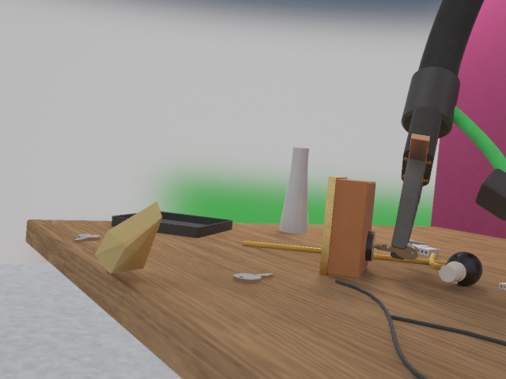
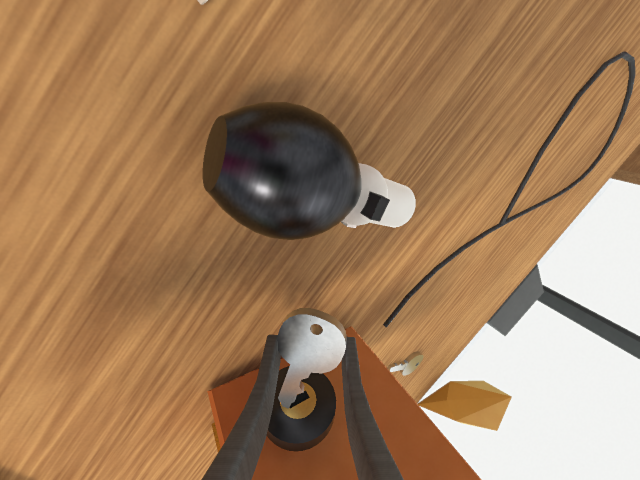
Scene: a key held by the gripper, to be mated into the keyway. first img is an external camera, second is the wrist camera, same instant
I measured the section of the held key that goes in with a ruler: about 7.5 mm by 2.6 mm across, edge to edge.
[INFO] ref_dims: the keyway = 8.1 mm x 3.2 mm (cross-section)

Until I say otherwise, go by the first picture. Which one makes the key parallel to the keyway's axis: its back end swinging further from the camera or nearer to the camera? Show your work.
If it were straight, the key would be seen about 86° from end-on
It's seen about 69° from end-on
Its back end leans 86 - 69 = 17° nearer to the camera, so its tip points further from the camera
So: Further
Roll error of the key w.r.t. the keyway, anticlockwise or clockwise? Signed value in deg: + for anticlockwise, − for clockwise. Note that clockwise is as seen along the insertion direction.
-42
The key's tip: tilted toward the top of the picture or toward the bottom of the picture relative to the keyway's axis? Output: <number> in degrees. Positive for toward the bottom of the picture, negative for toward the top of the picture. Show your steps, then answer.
Tip at (375, 245)
30 mm back along its center line: (405, 250)
If it were straight, that would be at (407, 250)
The difference has a component of 0.9 px toward the bottom of the picture
At about 1.07 px/mm, that's 0.9 / 1.07 = 0.8 mm
Its back end leans asin(0.8 / 30) = 2° that way, so its tip points toward the top of the picture
So: -2
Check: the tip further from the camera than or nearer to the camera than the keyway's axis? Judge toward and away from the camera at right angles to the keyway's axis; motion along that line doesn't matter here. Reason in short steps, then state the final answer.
The first picture: tip at (375, 245), keyway at (373, 246)
The second picture: tip at (286, 404), keyway at (298, 399)
Let g be the gap along the axis, d the offset away from the first picture's camera, and s the offset downward in the first picture
s ≈ -0.8 mm
In the first picture it looks 1.6 mm out along the axis: 1.0 g + 0.08 d = 1.6
In the second picture it looks -4.1 mm across the axis (right is positive): -0.93 d - 0.36 s = -4.1
Solving: g = 1.2 mm, d = 4.7 mm
So: Further
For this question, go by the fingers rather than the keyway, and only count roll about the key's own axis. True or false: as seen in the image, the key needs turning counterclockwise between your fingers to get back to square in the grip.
True
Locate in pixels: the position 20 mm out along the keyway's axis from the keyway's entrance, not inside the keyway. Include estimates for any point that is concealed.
(394, 249)
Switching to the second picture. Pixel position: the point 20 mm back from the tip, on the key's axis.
(302, 365)
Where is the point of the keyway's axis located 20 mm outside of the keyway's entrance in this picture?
(299, 366)
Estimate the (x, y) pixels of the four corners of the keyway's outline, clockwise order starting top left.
(286, 400), (305, 390), (309, 397), (290, 408)
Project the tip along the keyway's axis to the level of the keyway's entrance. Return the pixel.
(286, 406)
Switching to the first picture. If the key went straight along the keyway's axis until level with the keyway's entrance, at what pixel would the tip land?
(373, 245)
